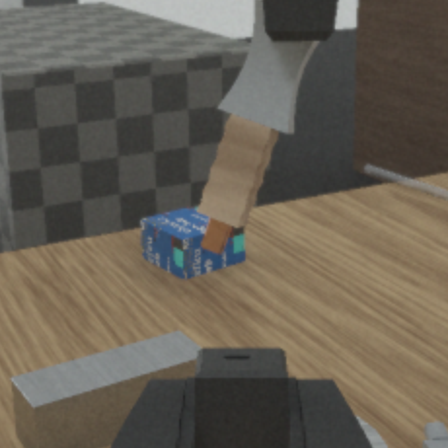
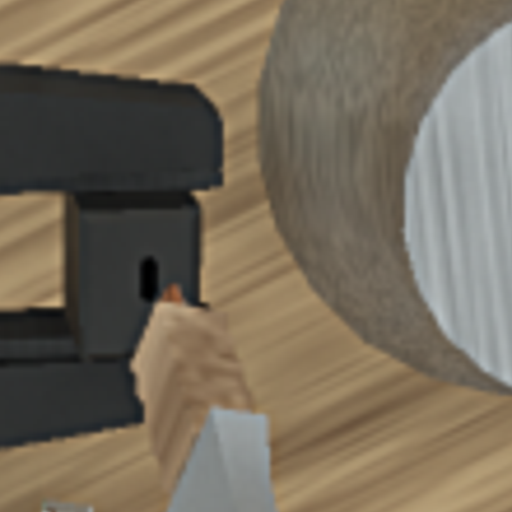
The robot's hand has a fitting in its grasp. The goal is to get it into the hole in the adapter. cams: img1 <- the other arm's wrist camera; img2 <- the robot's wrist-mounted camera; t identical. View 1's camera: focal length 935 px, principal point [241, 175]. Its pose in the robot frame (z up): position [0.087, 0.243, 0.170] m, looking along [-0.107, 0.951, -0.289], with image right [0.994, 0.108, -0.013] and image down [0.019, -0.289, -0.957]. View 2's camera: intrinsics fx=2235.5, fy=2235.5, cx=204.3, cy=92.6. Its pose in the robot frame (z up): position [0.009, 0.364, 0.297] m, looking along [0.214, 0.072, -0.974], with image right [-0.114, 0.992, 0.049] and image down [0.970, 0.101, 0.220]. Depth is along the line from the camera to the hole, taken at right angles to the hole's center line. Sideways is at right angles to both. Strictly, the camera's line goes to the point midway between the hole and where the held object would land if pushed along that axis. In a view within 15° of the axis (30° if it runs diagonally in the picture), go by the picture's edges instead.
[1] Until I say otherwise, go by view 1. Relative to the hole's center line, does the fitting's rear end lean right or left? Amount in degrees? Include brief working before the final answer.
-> Tip at [211, 250]
30 mm back along its center line: [274, 65]
If it were straight, that would be at [210, 54]
The difference has a component of 65.0 px right
At about 6.69 px/mm, that's 65.0 / 6.69 = 9.7 mm
Its rear end leans asin(9.7 / 30) = 19° that way, so its tip points left
Answer: 19° right
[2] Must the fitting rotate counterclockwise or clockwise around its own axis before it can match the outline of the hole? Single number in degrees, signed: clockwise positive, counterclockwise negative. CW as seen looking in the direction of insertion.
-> -16
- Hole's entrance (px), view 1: [237, 357]
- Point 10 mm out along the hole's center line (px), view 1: [237, 296]
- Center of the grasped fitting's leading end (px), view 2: [167, 300]
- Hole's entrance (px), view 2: [149, 279]
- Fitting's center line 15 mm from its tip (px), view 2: [200, 416]
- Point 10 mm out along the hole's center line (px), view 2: [165, 314]
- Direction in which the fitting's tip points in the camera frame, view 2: [-0.19, -0.53, 0.83]
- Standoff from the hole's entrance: 17.7 mm
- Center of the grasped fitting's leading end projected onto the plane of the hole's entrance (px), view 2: [138, 238]
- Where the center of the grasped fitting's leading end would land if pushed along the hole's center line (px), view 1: [211, 359]
